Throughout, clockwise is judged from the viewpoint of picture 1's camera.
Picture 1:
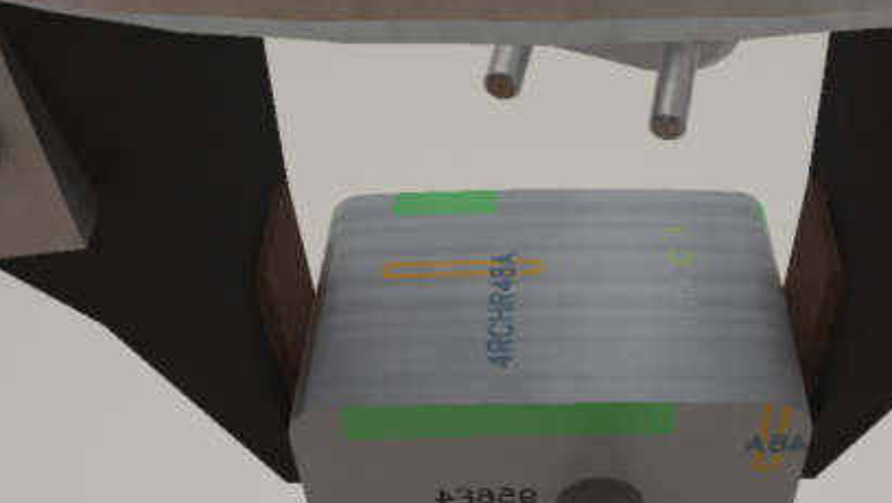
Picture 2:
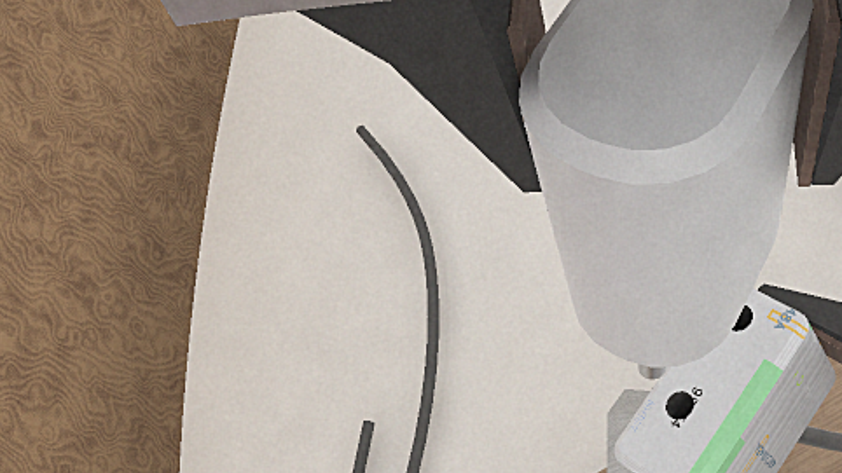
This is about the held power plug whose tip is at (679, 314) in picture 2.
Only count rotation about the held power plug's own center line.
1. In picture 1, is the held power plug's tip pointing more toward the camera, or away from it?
Toward

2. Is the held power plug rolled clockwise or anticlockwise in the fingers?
Anticlockwise
